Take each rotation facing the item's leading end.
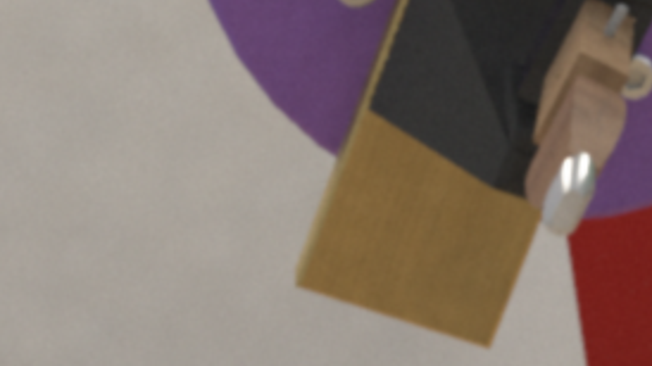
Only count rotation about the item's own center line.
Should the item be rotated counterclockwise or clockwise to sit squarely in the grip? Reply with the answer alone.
counterclockwise
